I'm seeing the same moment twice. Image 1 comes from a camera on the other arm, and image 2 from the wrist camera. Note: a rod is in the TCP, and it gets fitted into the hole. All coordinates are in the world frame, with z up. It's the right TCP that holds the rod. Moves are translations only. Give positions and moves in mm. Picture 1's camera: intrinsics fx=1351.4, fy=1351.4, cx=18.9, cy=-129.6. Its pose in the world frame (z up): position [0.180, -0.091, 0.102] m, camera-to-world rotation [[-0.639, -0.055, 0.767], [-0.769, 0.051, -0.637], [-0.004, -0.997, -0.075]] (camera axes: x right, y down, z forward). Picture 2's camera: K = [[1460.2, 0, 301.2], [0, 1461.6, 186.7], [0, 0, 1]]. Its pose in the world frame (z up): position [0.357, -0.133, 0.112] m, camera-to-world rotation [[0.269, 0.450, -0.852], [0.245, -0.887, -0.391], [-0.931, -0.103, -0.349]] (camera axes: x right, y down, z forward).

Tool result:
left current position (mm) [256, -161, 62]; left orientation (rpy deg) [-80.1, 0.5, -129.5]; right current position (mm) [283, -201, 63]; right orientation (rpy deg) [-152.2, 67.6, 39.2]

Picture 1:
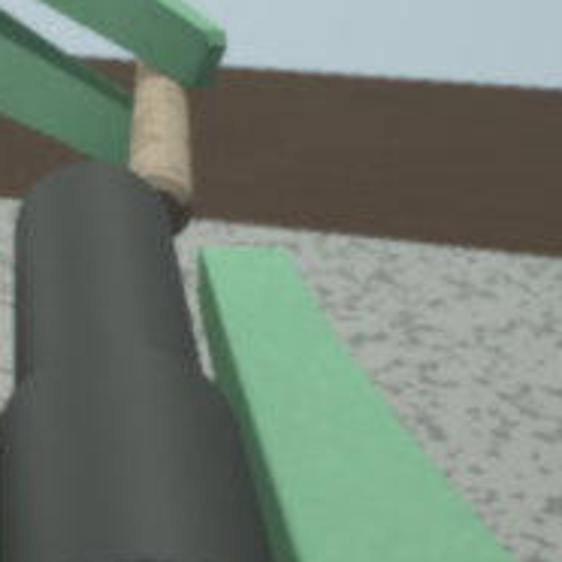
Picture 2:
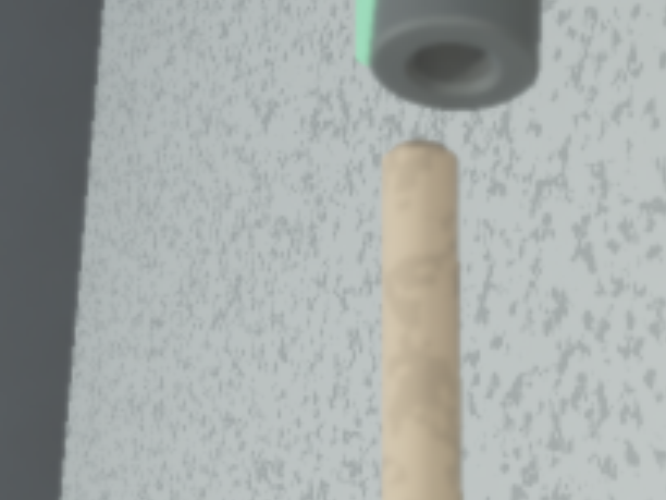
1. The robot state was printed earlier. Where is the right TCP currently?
[283, -201, 63]
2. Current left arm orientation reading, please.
[-80.1, 0.5, -129.5]
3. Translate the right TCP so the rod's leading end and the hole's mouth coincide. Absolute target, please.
[284, -194, 63]
